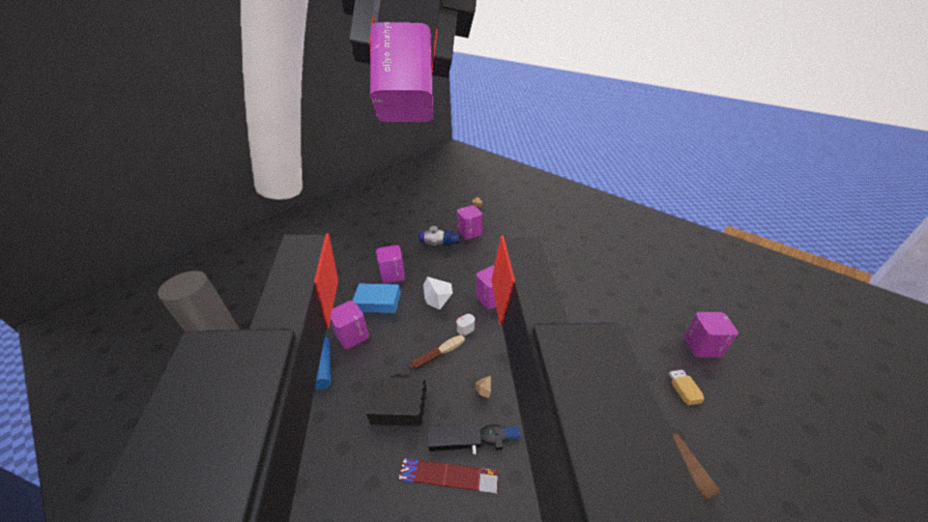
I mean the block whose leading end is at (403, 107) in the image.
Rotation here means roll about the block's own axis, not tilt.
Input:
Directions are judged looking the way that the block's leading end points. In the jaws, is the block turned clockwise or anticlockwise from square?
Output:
clockwise
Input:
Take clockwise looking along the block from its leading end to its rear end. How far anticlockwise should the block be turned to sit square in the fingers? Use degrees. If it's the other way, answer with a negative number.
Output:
-6
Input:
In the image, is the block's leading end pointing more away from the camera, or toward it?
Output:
toward
